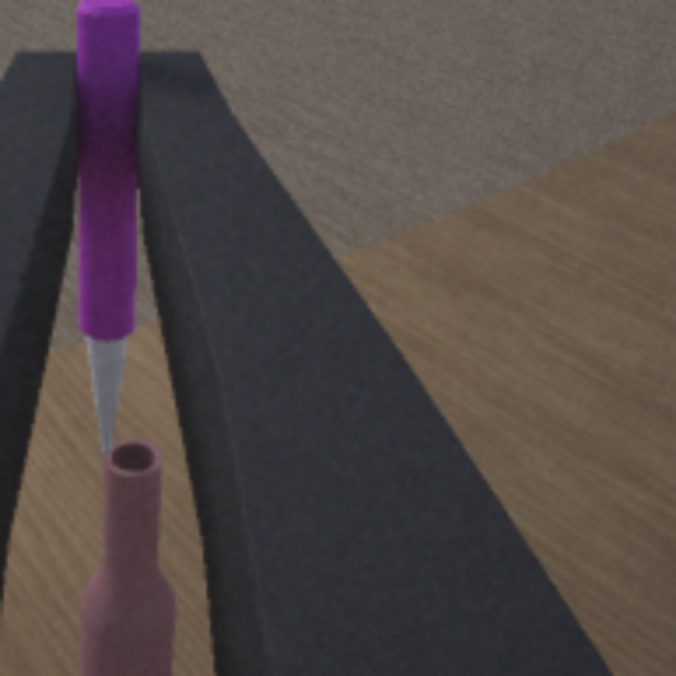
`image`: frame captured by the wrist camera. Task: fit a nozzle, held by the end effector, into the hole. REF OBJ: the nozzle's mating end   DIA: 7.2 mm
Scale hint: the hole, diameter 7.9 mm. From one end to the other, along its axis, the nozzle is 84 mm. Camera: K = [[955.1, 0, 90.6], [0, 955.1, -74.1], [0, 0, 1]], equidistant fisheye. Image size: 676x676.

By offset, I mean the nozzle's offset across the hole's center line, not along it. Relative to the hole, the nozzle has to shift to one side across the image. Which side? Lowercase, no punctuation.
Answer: right

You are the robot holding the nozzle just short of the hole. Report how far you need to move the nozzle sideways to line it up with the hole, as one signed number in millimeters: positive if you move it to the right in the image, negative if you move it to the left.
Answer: +5 mm

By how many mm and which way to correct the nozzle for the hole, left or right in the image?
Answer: 5 mm right
